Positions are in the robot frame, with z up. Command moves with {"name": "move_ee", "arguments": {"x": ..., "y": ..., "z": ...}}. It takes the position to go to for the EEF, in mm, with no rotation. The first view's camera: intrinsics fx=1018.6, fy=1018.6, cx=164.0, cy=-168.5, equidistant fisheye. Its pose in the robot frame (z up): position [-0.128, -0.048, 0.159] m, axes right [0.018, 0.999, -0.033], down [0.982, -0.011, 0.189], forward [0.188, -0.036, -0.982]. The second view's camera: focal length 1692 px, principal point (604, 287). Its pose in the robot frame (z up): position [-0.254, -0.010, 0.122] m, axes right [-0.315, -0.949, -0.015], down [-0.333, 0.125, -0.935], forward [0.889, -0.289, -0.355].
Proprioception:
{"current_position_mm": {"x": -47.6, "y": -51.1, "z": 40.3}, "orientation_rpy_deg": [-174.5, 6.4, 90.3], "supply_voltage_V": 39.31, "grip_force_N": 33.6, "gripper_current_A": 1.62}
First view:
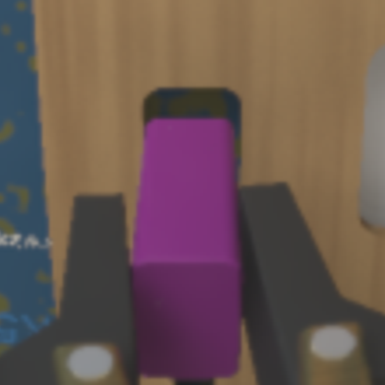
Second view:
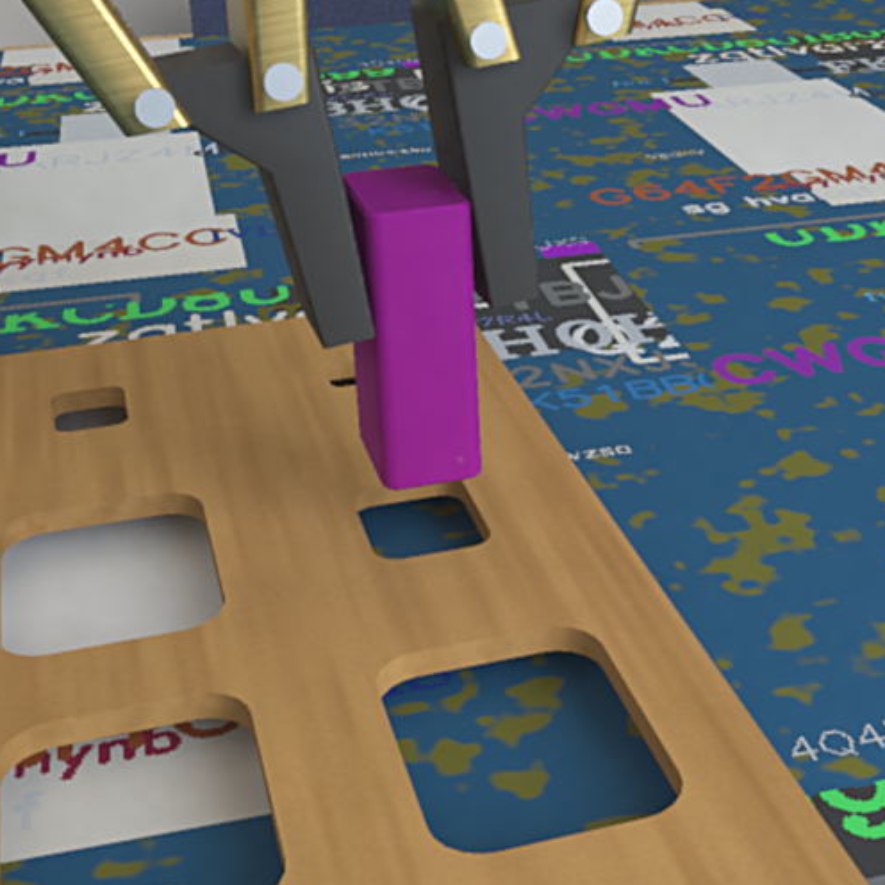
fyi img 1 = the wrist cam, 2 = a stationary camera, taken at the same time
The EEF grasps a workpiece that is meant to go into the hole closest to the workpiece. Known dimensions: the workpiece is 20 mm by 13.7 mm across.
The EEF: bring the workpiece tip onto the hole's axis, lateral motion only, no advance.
{"name": "move_ee", "arguments": {"x": -46.8, "y": -50.8, "z": 40.3}}

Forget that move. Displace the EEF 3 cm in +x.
{"name": "move_ee", "arguments": {"x": -17.6, "y": -51.1, "z": 40.3}}
